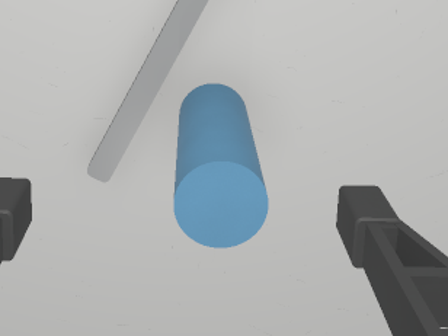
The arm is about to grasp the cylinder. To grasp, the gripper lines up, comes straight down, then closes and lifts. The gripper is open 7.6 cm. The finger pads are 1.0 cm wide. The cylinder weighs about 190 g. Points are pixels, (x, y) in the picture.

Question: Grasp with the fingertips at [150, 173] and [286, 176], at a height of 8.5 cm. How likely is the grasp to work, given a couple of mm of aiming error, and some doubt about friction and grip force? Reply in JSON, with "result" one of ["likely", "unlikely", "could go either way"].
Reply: {"result": "likely"}
